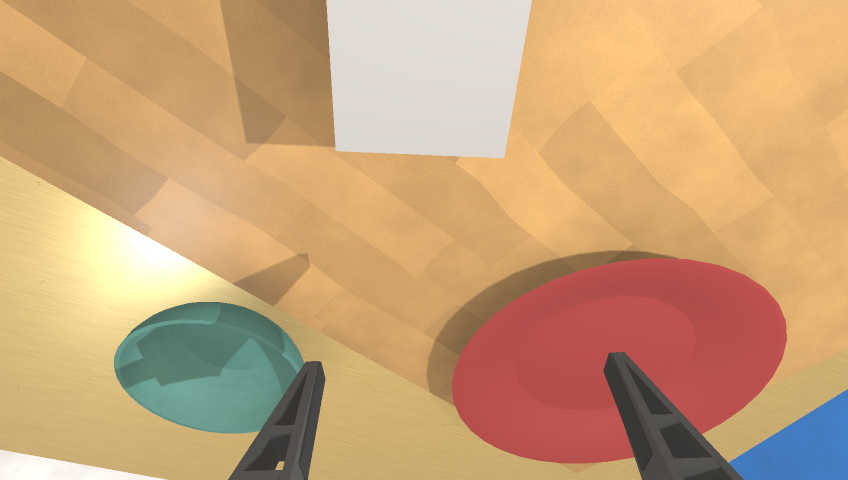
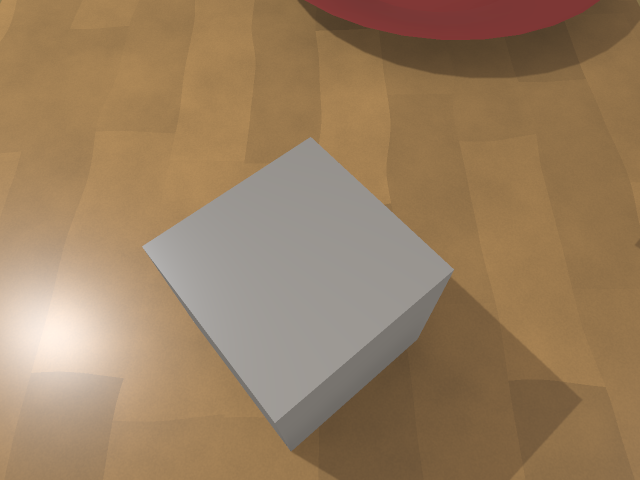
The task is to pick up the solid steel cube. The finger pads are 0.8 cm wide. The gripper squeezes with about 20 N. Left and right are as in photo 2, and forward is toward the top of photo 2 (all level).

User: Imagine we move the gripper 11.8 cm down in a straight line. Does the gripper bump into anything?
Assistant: No.
